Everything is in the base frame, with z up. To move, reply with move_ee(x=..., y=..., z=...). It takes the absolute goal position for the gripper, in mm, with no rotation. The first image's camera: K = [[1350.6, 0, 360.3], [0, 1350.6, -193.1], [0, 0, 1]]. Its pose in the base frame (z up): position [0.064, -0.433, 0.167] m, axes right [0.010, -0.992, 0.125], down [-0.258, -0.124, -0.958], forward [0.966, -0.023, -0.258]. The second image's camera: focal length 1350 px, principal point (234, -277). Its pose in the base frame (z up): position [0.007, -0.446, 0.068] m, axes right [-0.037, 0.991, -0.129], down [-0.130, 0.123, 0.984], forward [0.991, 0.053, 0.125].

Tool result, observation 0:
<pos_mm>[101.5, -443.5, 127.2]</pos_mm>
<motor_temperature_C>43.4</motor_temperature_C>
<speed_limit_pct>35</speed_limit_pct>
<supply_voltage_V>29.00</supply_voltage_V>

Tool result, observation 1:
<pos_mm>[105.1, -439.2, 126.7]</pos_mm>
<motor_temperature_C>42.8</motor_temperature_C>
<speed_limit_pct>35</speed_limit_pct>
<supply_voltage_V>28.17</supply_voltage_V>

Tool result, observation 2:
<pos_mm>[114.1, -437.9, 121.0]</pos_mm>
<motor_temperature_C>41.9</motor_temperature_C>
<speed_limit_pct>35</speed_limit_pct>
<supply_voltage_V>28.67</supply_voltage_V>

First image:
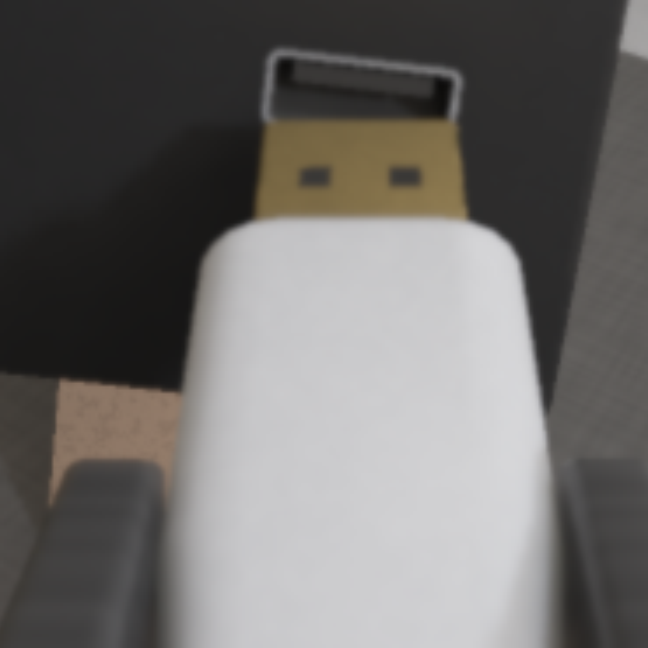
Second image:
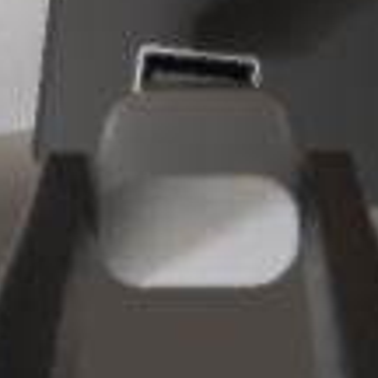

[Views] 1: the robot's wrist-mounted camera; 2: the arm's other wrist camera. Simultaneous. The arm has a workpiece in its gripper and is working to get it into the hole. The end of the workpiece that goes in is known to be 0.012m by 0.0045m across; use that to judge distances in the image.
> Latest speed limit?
35%
